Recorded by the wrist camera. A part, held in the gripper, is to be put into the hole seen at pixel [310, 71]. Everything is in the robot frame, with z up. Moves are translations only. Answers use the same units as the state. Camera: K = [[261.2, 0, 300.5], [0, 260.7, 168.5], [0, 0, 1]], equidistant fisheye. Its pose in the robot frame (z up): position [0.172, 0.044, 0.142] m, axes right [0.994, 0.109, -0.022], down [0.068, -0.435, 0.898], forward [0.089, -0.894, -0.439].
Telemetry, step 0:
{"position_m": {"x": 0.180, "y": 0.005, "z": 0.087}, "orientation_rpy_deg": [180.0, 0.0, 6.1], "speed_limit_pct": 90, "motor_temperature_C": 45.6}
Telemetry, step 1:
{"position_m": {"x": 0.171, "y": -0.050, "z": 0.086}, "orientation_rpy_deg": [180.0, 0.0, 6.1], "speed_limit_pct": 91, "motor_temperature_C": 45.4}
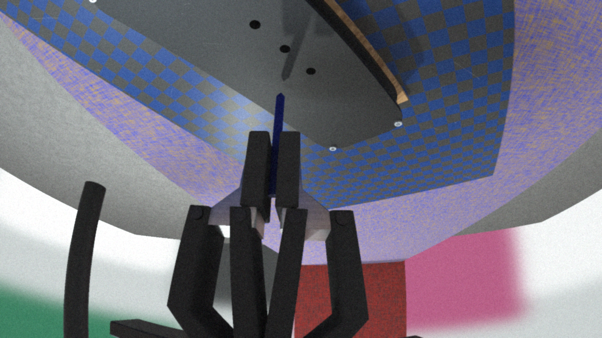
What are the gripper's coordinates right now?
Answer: {"x": 0.171, "y": -0.050, "z": 0.086}

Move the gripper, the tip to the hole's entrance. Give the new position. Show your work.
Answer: Now at {"x": 0.171, "y": -0.050, "z": 0.086}
Move by {"x": 0.013, "y": 0.013, "z": -0.004}
x: 0.171 + 0.013 = 0.184
y: -0.050 + 0.013 = -0.037
z: 0.086 - 0.004 = 0.082
=> {"x": 0.184, "y": -0.037, "z": 0.082}

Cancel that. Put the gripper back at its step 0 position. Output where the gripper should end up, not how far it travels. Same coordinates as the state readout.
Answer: {"x": 0.180, "y": 0.005, "z": 0.087}
